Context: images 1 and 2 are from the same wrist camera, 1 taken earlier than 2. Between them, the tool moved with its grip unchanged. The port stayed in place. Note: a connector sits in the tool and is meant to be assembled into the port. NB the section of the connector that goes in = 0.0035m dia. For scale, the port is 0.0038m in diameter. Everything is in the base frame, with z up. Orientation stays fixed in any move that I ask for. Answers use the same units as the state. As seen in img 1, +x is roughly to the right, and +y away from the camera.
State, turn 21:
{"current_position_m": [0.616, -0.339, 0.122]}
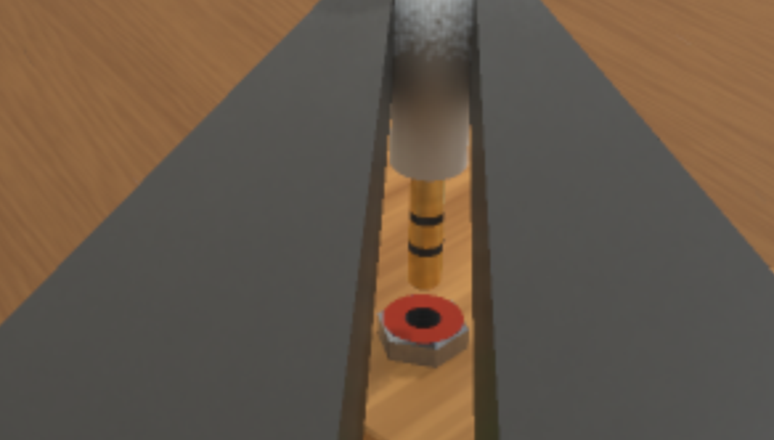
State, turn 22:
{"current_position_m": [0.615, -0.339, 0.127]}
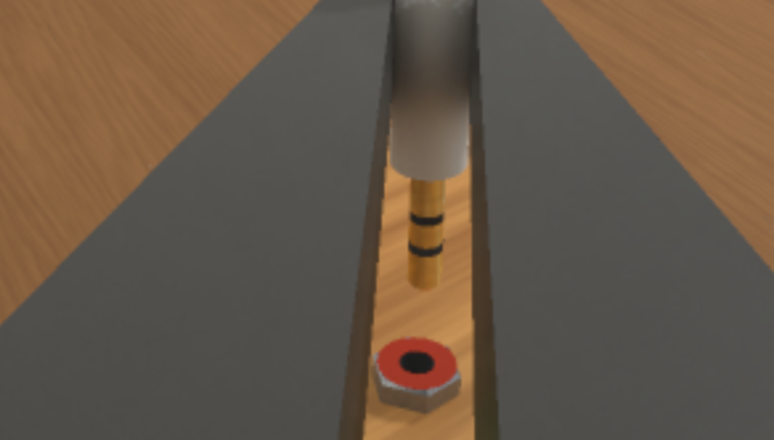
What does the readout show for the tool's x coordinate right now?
0.615 m
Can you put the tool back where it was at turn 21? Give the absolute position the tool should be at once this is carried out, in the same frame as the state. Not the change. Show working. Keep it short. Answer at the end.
Now at [0.615, -0.339, 0.127]
Move by [0.001, 0.000, -0.005]
x: 0.615 + 0.001 = 0.616
y: -0.339 + 0.000 = -0.339
z: 0.127 - 0.005 = 0.122
Answer: [0.616, -0.339, 0.122]
